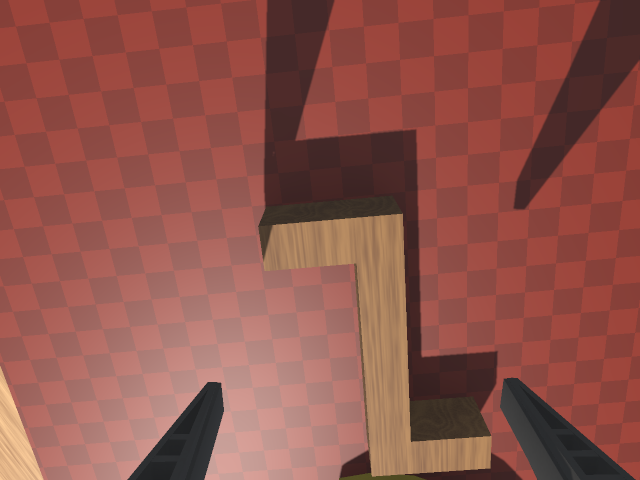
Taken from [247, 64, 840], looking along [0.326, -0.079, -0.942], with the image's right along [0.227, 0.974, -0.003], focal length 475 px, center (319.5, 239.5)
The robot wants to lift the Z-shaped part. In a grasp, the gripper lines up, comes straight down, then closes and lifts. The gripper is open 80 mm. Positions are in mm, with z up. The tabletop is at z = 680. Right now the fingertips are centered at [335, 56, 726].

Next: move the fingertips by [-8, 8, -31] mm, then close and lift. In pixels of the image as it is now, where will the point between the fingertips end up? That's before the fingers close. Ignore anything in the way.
[373, 313]

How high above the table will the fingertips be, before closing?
15 mm

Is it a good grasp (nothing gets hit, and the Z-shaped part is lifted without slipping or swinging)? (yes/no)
yes

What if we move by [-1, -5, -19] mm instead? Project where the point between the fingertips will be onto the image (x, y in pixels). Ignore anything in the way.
[341, 358]

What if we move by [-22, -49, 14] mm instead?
[160, 394]
